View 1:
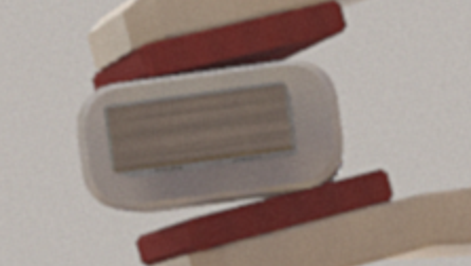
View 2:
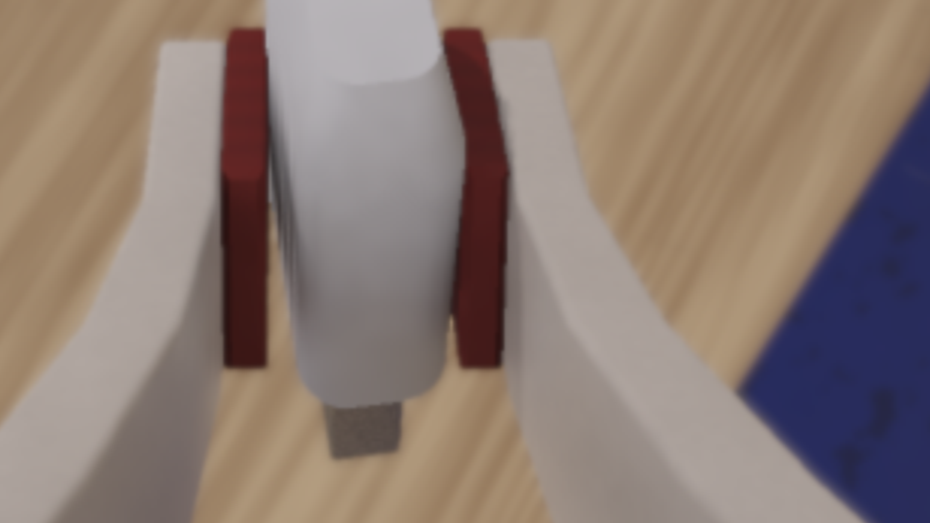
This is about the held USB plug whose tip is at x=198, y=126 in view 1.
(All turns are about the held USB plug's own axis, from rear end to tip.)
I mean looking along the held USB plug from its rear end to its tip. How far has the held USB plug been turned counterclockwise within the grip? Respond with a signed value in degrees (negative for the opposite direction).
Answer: 8

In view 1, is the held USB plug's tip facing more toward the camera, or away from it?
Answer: Toward

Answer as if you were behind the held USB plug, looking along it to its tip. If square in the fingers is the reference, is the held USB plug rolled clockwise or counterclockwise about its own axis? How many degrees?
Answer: Counterclockwise, 8°
